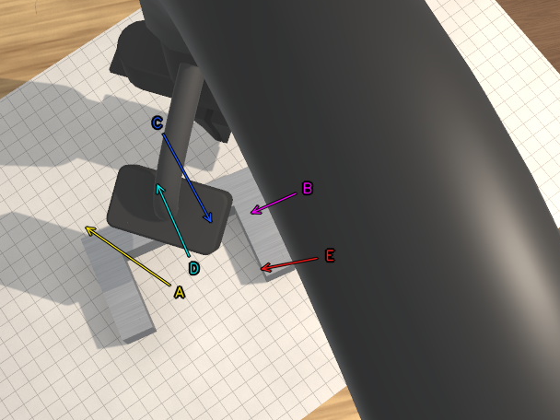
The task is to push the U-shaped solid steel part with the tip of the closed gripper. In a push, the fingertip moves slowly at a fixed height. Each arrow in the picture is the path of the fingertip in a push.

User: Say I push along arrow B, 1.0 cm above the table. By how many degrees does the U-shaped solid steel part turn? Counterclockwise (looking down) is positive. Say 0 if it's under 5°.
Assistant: 0
